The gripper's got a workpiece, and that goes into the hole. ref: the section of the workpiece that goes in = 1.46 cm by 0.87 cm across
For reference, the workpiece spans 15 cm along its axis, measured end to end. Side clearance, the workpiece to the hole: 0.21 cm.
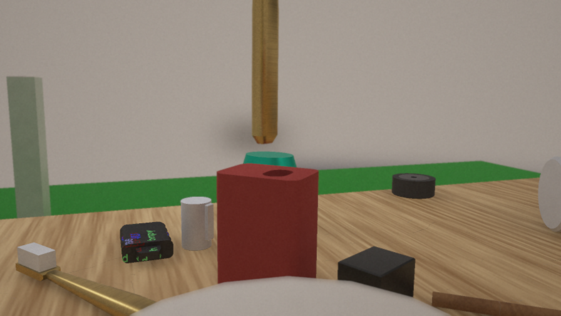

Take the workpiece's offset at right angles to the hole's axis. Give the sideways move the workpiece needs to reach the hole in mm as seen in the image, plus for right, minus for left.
+6.7 mm

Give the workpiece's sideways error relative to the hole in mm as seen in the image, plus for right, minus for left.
-6.7 mm
